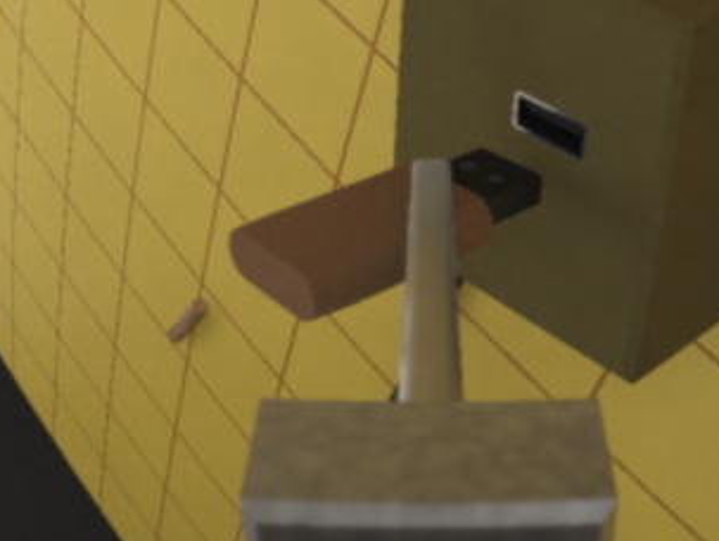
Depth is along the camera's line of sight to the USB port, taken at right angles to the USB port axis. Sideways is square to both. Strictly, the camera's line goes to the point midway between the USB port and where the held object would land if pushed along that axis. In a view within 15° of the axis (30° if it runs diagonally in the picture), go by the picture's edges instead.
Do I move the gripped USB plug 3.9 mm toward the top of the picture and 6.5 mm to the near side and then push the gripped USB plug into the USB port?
Not yet. Roll the gripped USB plug 5° clockwise, as seen from its rear end. Then make that move, and push it straight in.
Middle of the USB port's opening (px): [549, 125]
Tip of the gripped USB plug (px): [511, 174]
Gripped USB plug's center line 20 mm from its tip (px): [400, 221]
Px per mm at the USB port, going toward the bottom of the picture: 7.3
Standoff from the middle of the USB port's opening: 4.2 mm
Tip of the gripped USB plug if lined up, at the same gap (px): [528, 135]
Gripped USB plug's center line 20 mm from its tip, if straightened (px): [403, 223]
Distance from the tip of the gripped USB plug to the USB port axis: 7.6 mm
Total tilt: 2°
